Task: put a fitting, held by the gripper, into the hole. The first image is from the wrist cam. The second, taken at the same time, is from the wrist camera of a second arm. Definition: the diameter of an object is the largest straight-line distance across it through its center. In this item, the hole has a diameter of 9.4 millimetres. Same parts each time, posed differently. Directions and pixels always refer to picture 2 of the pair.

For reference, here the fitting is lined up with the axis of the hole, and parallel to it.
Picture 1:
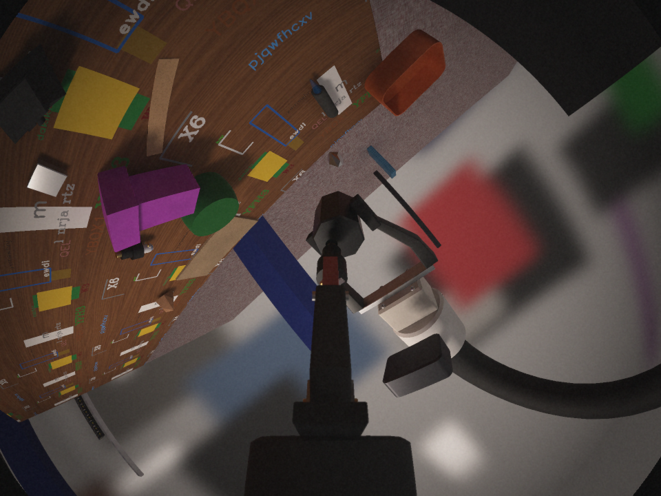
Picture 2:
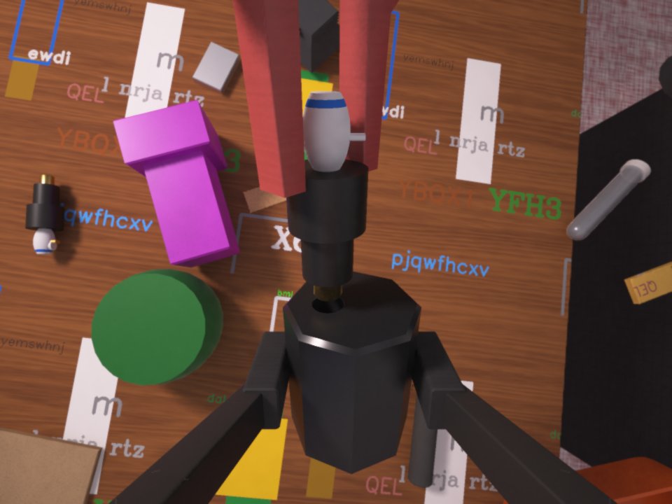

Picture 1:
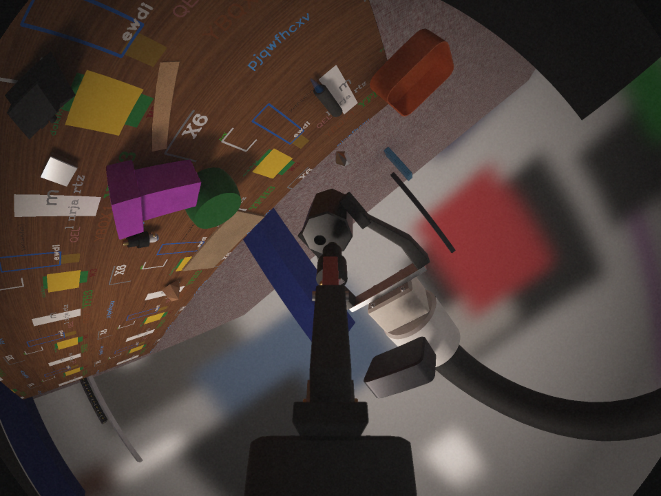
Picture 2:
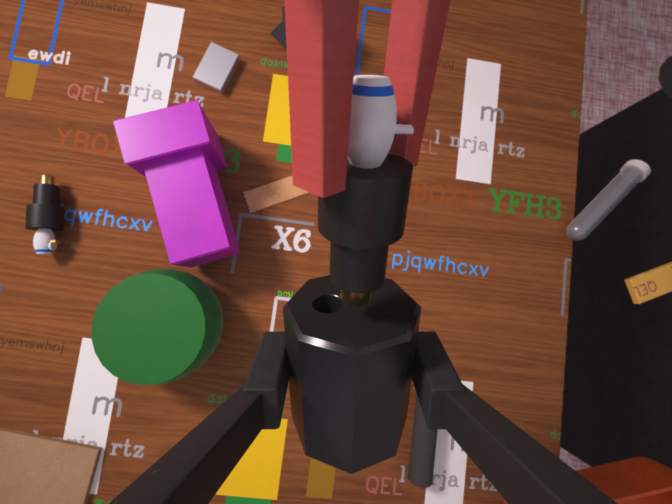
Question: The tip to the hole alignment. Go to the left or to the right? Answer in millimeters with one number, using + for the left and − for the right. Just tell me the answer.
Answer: +8
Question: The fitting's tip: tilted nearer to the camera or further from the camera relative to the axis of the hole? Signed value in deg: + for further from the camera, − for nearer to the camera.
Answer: +4
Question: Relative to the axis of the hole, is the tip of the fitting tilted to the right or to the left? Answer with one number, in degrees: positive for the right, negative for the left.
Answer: -2
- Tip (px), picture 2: x=355, y=297

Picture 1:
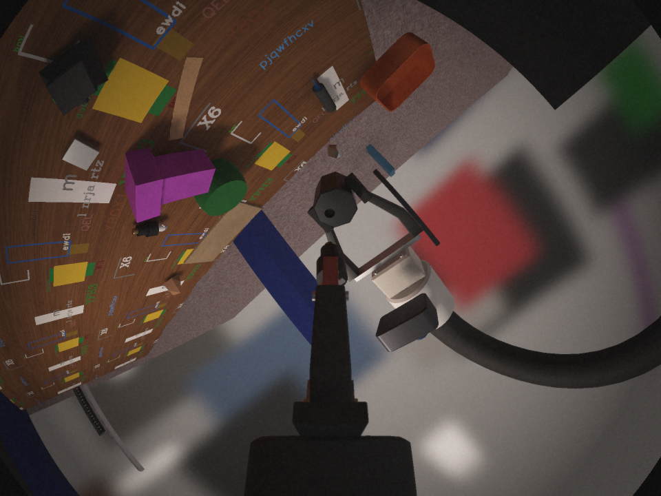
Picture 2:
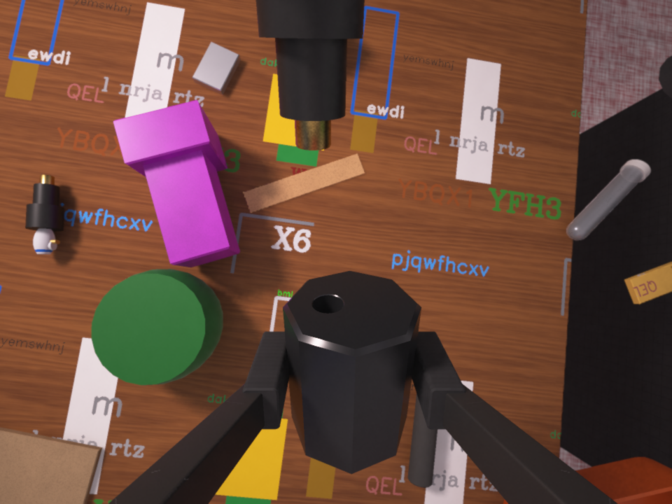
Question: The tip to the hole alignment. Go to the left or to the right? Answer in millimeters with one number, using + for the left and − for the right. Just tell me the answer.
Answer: -3
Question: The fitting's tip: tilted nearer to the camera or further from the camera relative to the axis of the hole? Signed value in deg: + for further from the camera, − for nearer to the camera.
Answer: +3
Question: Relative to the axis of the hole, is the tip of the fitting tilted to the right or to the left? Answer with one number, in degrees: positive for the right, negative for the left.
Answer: -1
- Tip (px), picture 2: x=313, y=145

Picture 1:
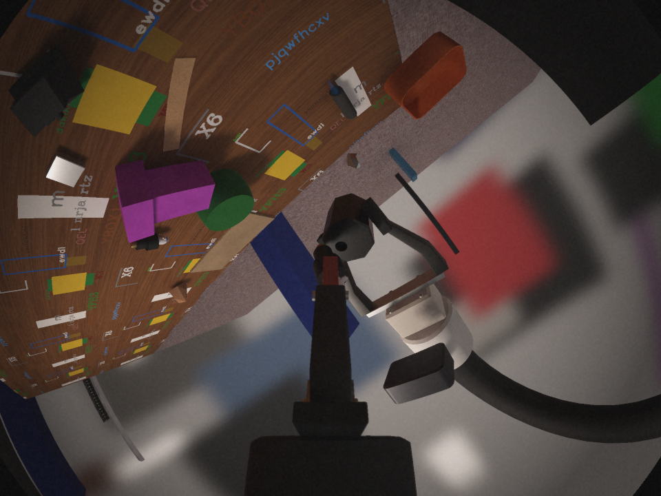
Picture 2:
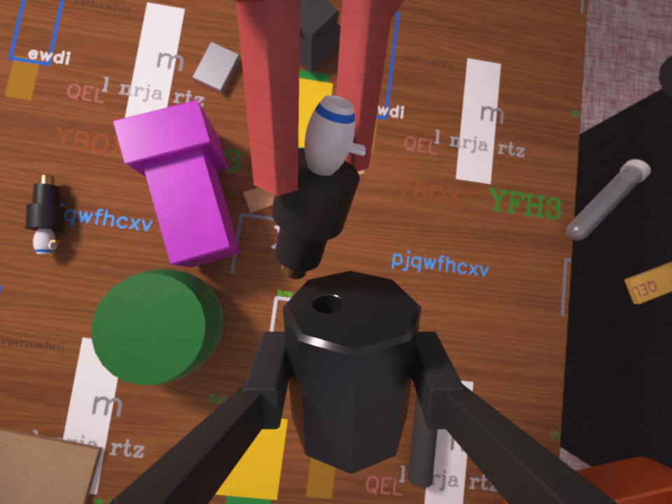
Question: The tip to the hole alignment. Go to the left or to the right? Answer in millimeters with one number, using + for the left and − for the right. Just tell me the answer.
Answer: -10
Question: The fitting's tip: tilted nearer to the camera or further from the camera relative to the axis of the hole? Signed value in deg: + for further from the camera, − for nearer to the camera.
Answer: +14
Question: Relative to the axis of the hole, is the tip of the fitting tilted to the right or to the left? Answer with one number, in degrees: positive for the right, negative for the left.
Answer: -14
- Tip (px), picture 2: x=294, y=270

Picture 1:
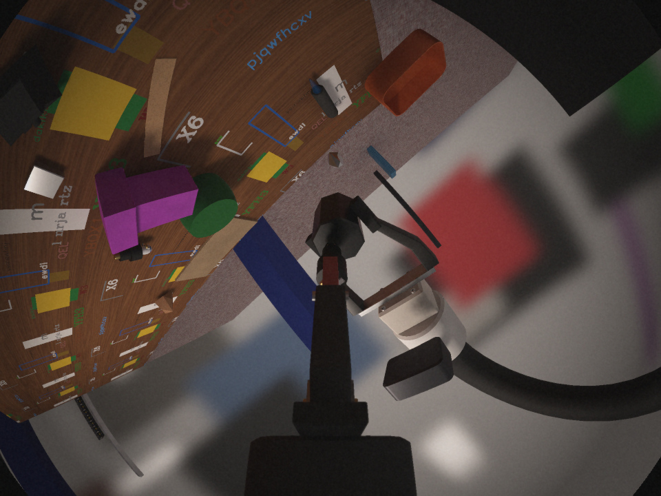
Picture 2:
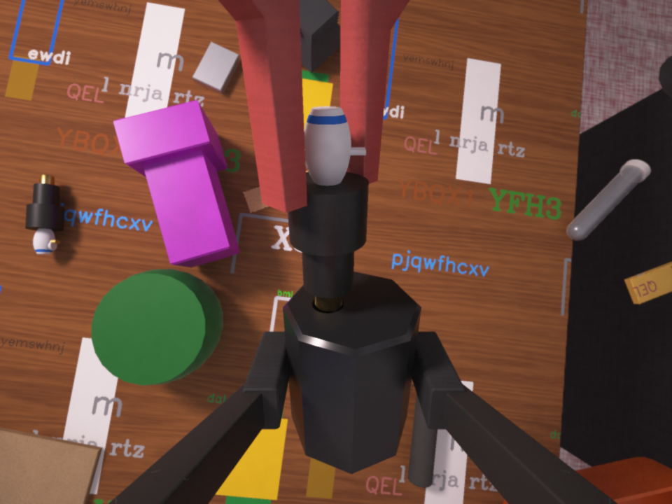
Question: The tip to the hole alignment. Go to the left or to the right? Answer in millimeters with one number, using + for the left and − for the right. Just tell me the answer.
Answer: 0
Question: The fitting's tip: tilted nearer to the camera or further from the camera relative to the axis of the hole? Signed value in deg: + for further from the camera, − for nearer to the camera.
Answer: 0
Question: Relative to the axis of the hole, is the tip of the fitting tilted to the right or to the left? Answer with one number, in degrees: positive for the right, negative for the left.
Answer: 0
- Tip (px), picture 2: x=328, y=303

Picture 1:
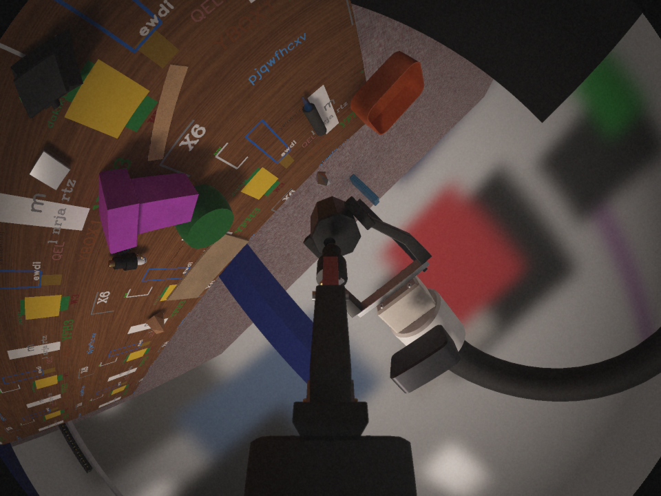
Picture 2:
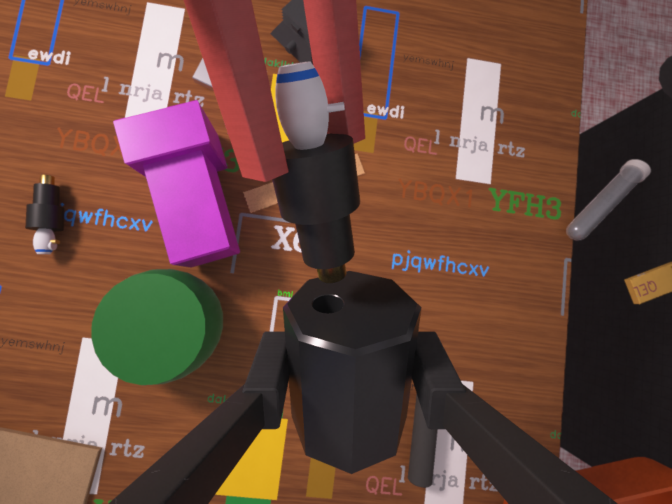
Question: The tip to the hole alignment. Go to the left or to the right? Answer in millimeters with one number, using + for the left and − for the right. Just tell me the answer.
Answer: +1
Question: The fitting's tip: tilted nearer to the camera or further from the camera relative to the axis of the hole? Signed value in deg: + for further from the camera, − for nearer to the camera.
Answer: +3
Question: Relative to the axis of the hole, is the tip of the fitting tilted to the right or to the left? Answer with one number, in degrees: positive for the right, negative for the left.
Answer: +8
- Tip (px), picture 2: x=332, y=275
